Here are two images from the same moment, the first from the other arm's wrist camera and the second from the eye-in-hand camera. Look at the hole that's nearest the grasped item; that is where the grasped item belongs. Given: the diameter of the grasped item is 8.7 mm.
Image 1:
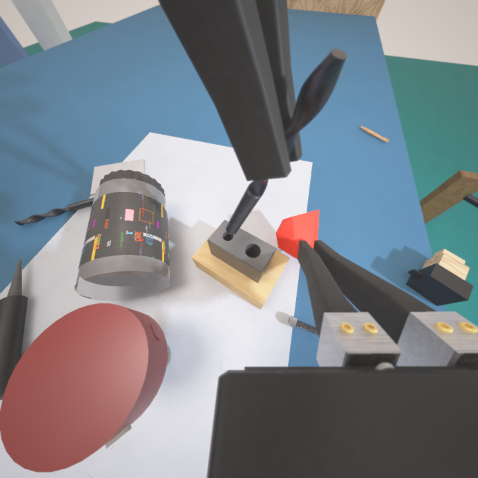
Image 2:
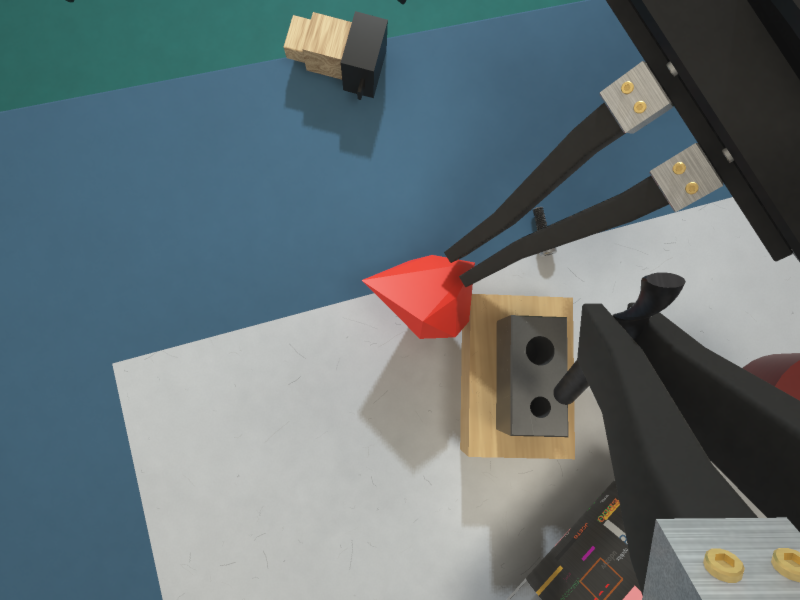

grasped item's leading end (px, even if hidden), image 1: [231, 229]
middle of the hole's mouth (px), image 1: [227, 236]
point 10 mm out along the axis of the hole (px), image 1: [227, 229]
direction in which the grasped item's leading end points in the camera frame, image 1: [-0.31, 0.40, 0.86]
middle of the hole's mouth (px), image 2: [540, 407]
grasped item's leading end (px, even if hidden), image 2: [564, 394]
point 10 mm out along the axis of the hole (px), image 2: [548, 408]
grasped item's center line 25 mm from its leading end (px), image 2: [581, 375]
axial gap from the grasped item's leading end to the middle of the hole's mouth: 19.4 mm
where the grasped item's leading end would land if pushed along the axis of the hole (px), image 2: [548, 392]
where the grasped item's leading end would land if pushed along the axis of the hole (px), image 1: [231, 242]

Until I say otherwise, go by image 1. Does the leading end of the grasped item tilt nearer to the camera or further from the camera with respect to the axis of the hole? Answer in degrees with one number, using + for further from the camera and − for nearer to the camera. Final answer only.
6.2

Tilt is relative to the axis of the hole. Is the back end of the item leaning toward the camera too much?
Yes

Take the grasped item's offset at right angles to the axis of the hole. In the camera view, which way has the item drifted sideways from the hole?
To the right

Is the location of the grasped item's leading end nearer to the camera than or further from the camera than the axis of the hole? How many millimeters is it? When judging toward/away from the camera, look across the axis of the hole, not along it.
nearer, 6.4 mm

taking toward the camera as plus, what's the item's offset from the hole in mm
+6.4 mm

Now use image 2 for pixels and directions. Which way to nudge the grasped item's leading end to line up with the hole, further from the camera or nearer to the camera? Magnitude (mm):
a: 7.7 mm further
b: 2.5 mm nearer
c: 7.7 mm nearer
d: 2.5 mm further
b
